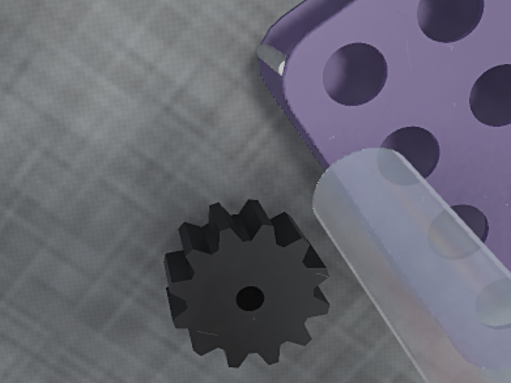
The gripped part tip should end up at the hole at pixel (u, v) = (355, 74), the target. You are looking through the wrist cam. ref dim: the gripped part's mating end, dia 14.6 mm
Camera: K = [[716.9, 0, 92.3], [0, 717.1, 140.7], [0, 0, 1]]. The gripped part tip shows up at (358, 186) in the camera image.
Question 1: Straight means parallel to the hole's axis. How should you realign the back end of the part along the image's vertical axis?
Tilt it up

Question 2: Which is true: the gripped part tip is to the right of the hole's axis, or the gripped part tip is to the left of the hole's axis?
Left

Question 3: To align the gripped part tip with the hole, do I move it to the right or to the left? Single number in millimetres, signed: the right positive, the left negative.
31.0

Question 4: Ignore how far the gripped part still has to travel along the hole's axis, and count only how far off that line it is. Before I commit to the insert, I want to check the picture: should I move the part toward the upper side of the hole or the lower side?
Move it toward the lower side in the picture.

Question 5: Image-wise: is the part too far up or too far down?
Too far up

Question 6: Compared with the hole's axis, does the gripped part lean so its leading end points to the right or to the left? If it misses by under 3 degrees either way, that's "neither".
Left

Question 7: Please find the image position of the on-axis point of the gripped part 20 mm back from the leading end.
(436, 285)

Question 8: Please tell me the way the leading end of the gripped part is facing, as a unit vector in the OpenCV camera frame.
[-0.16, -0.54, 0.82]

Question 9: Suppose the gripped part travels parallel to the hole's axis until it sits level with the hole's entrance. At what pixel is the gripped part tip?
(237, 65)

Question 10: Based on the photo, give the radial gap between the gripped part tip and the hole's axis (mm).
31.1
